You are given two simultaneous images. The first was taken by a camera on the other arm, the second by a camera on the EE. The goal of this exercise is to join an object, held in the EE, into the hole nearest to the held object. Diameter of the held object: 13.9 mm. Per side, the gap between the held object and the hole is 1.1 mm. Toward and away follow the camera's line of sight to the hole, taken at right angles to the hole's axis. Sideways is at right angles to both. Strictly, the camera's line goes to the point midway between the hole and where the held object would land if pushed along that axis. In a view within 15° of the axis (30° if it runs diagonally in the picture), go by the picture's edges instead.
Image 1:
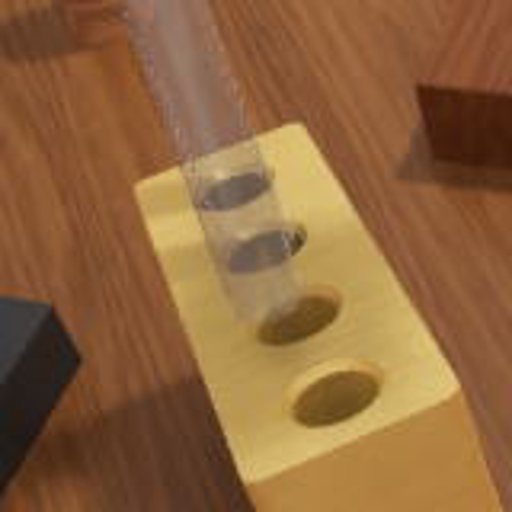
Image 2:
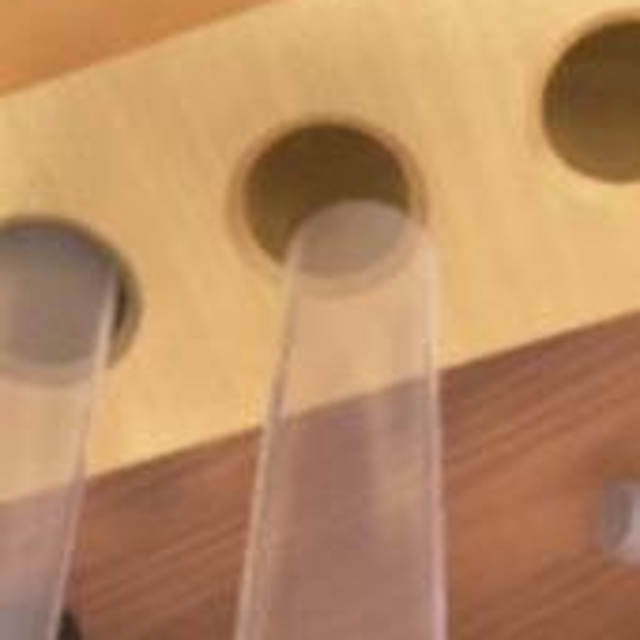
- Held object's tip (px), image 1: (269, 305)
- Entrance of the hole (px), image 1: (295, 314)
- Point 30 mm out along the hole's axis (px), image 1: (245, 188)
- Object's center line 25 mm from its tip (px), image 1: (231, 195)
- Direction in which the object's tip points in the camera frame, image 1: [0.16, 0.85, 0.50]
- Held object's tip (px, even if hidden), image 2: (361, 265)
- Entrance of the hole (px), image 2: (326, 210)
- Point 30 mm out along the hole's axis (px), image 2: (330, 372)
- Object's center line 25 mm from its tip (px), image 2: (353, 399)
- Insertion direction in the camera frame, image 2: [0.00, -0.57, 0.82]
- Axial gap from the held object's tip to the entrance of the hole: 5 mm
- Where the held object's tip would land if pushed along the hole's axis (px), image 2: (359, 240)
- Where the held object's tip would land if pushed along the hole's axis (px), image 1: (277, 326)
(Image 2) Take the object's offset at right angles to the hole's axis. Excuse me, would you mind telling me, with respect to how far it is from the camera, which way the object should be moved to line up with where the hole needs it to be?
Nearer the camera
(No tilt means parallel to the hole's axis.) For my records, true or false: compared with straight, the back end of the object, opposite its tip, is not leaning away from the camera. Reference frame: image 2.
True
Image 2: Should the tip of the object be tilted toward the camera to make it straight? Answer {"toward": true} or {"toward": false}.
{"toward": true}
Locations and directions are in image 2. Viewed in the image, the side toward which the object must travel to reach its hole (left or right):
Left
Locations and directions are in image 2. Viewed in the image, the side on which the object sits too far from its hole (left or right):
Right
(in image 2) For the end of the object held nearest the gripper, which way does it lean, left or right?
left
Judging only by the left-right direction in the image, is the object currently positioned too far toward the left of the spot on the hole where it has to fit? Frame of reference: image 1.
Yes
